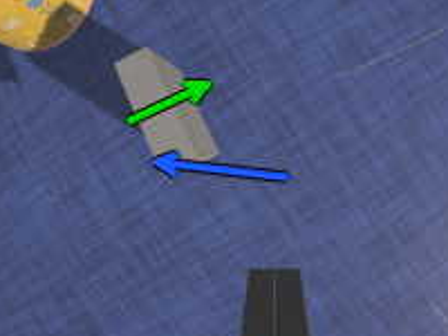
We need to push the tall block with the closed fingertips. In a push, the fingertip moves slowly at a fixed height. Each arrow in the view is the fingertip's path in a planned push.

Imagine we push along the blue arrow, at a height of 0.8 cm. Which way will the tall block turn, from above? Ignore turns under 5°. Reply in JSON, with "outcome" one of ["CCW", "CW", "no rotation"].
{"outcome": "CW"}
